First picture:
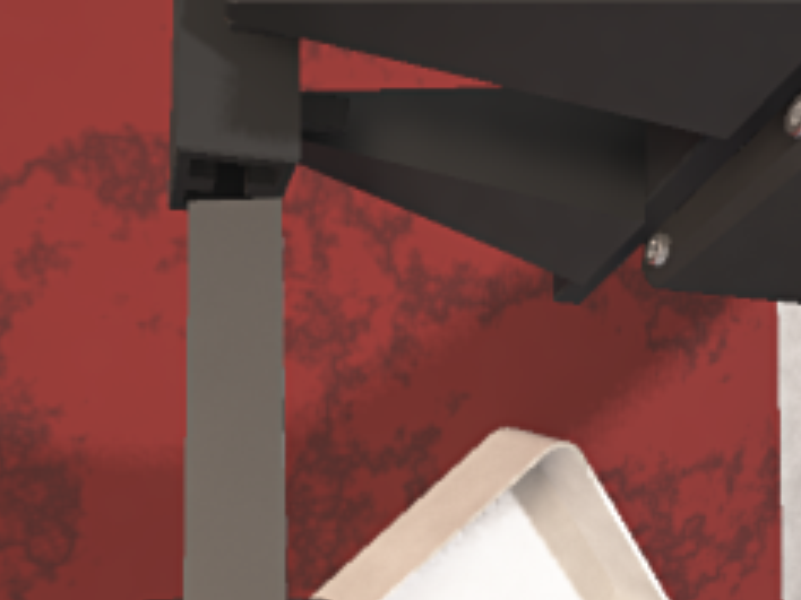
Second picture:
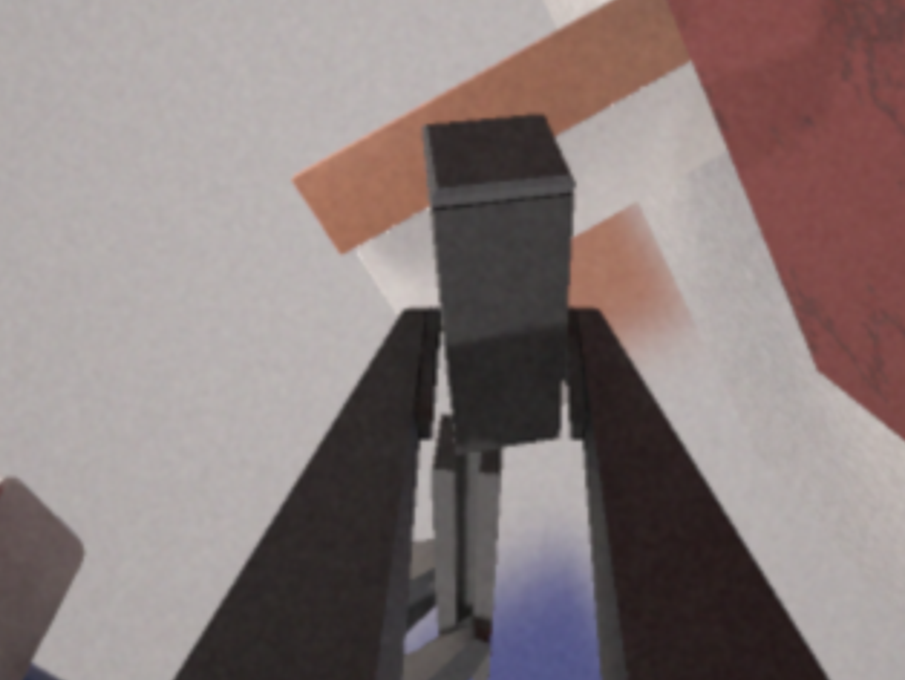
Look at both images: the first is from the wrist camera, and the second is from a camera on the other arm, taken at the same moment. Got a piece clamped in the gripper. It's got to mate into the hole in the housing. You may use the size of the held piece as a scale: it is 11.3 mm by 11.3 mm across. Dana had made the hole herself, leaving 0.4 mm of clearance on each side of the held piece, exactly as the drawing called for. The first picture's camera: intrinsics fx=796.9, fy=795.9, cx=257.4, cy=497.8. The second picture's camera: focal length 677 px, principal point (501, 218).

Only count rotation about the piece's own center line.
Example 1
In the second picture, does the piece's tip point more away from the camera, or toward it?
Toward
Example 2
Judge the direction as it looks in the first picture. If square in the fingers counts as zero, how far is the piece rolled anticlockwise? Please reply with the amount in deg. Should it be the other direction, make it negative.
+4.2
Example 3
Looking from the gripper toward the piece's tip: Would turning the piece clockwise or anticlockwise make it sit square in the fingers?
Clockwise
